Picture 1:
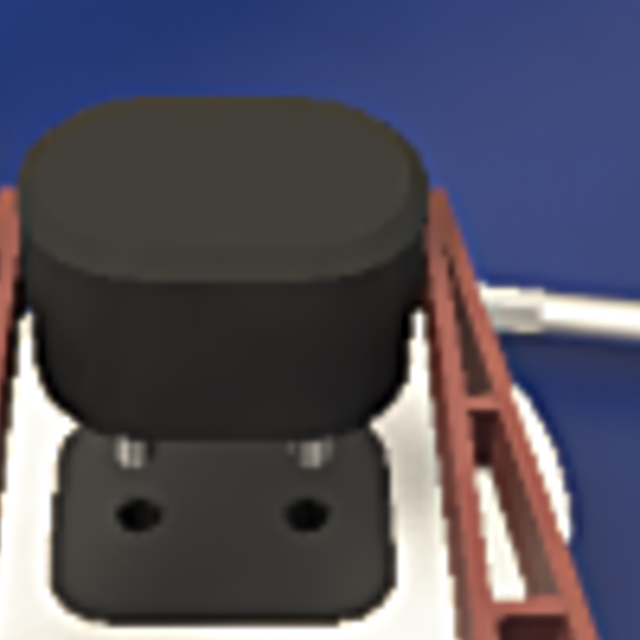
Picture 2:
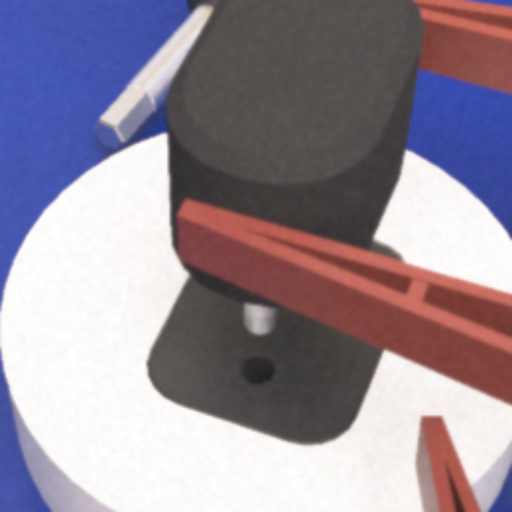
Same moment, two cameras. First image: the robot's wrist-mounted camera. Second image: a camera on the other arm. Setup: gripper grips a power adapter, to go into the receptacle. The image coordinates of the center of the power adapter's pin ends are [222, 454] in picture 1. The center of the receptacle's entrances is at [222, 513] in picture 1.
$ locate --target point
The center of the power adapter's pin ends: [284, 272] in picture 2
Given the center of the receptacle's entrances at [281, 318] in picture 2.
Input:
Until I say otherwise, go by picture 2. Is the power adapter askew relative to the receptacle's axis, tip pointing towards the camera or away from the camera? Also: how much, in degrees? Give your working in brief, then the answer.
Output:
Tip at [284, 272]
30 mm back along its center line: [293, 120]
If it were straight, that would be at [293, 121]
The difference has a component of 0.3 px away from the camera
At about 5.84 px/mm, that's 0.3 / 5.84 = 0.1 mm
Its top leans asin(0.1 / 30) = 0° that way
Answer: 0°
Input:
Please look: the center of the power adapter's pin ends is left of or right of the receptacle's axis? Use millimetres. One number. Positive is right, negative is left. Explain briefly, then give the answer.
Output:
Tip at [284, 272], receptacle at [281, 318]
Gap along the axis ≈ 10.7 mm
Pushed straight in, it lands at [281, 318]
Its miss has a component of 0.2 px left
Scale that way ≈ 6.87 px/mm
Offset = 0.2 / 6.87 = 0.0 mm
Answer: 0.0
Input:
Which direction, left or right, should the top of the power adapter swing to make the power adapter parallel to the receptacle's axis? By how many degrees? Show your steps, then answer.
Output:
Tip at [284, 272]
30 mm back along its center line: [293, 120]
If it were straight, that would be at [293, 121]
The difference has a component of 0.1 px right
At about 8.14 px/mm, that's 0.1 / 8.14 = 0.0 mm
Its top leans asin(0.0 / 30) = 0° that way
Answer: 0°
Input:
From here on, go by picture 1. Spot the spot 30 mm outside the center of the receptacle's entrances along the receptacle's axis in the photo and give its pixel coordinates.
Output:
[221, 334]
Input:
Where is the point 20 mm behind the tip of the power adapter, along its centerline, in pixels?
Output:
[222, 329]
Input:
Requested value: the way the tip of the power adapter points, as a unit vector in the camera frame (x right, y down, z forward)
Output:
[0.00, 0.79, 0.61]
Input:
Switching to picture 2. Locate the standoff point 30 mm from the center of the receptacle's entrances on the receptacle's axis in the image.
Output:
[290, 180]
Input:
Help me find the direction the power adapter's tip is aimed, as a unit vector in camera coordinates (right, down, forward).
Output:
[0.01, 0.60, 0.80]
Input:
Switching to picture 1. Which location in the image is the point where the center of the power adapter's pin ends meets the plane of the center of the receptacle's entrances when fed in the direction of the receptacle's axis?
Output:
[222, 513]
